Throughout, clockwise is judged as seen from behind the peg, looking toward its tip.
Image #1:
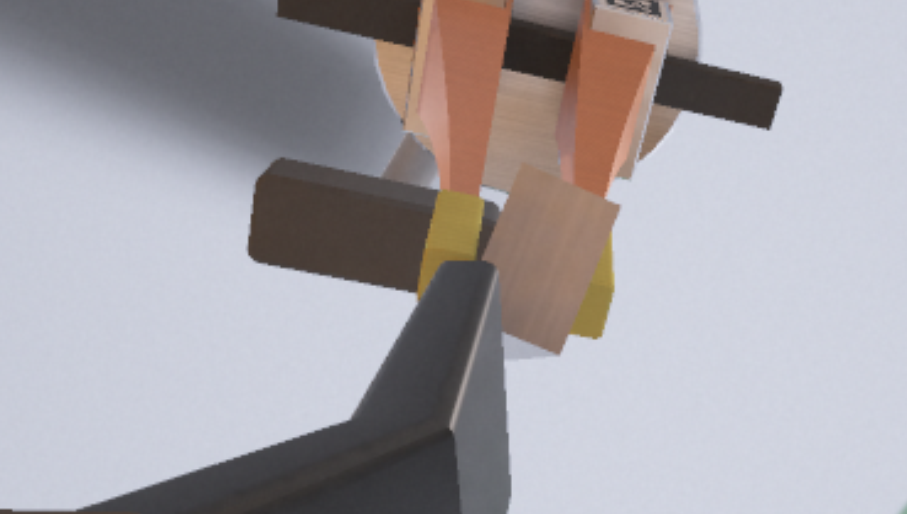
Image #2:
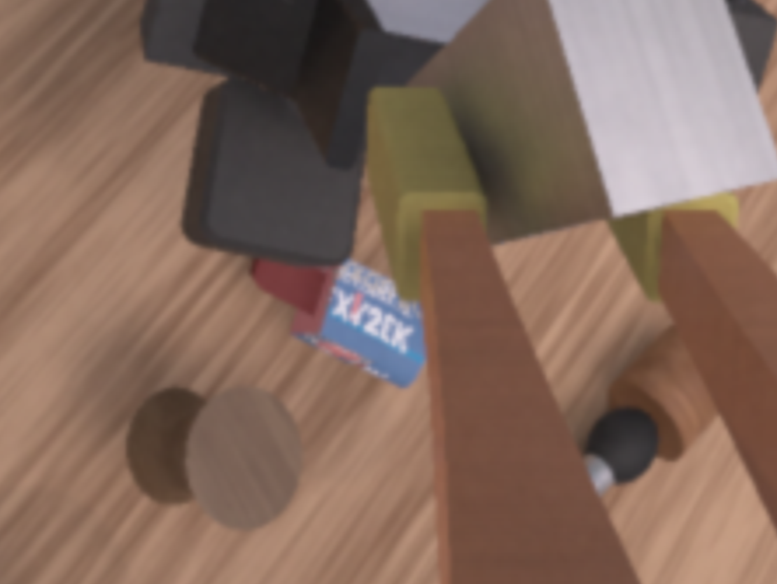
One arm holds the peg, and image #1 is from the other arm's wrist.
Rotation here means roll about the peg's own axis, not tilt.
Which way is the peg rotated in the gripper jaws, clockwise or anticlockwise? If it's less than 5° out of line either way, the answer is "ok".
anticlockwise
